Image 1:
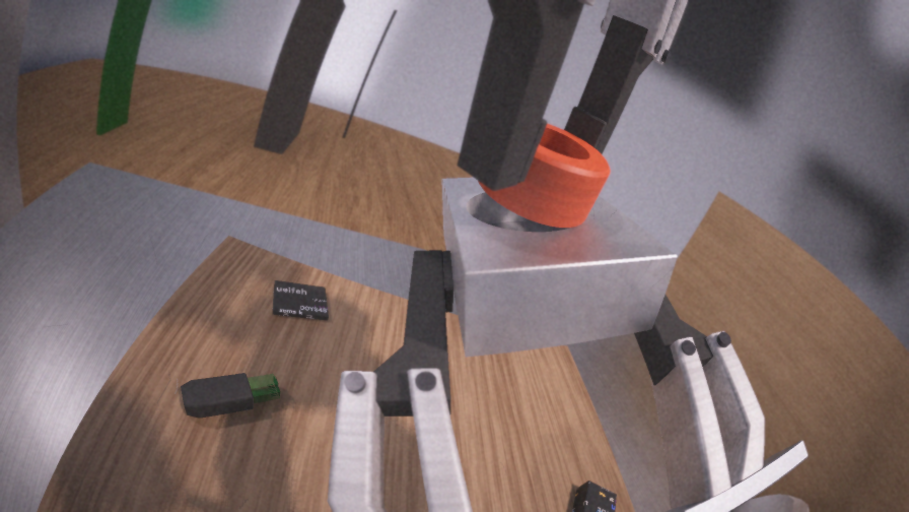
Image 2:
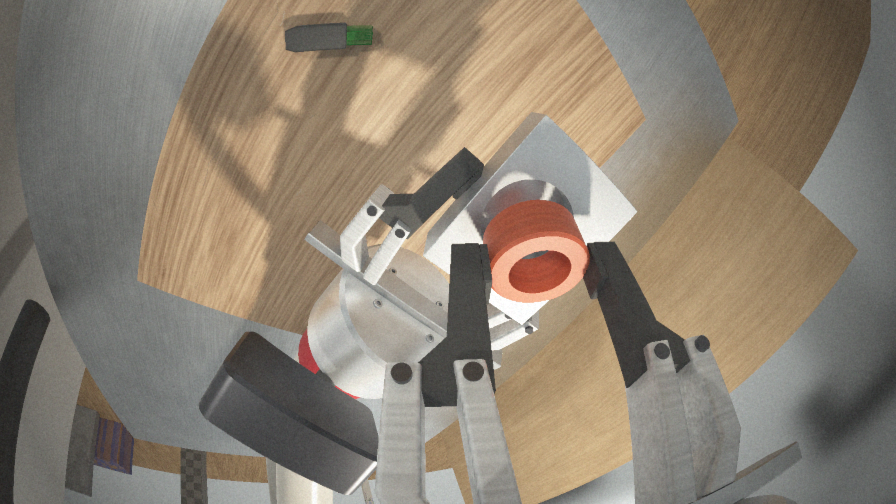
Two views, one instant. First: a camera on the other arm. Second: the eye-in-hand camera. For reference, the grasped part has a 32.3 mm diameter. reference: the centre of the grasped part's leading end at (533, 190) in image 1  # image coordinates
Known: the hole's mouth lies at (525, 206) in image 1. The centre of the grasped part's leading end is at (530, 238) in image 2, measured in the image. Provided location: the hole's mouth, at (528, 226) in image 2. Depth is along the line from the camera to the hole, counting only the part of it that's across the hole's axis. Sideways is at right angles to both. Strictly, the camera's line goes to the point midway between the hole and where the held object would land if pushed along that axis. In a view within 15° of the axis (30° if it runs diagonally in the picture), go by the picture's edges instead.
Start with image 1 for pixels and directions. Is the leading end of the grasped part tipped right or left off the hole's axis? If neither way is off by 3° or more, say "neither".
Left

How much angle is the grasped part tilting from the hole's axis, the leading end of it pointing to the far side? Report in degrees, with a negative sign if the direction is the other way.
8

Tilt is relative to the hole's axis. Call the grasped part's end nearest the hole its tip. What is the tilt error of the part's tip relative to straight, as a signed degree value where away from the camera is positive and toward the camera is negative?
+8°

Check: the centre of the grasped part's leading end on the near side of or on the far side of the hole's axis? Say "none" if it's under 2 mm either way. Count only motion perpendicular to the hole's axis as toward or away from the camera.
none

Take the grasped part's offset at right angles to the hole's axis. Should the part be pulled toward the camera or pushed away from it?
pushed
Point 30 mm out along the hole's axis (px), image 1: (530, 98)
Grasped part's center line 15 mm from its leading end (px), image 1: (553, 141)
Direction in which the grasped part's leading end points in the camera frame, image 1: [-0.24, 0.73, 0.64]
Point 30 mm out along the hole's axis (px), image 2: (550, 268)
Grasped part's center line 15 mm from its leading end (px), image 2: (540, 272)
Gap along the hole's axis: 5 mm
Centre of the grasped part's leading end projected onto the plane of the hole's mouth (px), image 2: (527, 232)
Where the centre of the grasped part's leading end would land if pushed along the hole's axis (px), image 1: (531, 209)

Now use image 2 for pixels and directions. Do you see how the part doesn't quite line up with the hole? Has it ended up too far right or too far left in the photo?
It's ended up too far left.
